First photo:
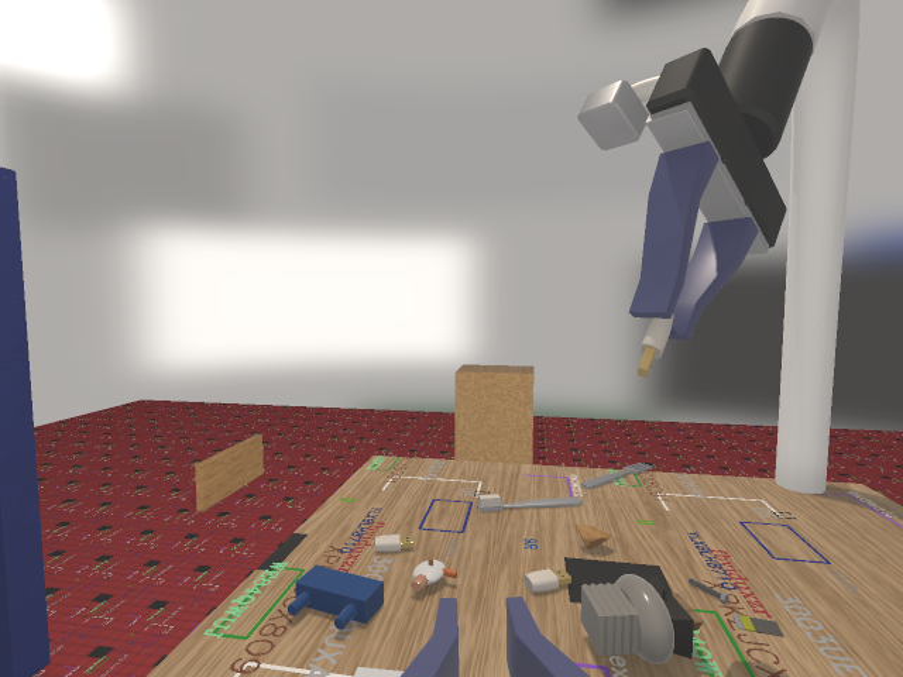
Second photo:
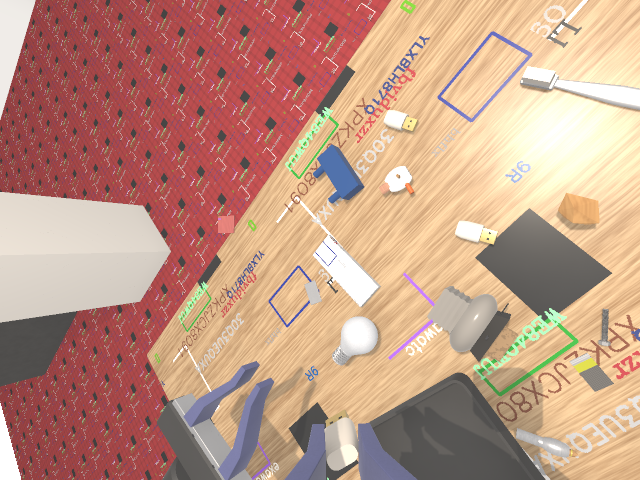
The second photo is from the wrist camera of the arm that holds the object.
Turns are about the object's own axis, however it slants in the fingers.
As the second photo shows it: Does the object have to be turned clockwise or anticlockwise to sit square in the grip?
clockwise
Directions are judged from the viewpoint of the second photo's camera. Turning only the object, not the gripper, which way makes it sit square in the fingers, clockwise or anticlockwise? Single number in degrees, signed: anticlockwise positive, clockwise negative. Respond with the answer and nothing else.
-29
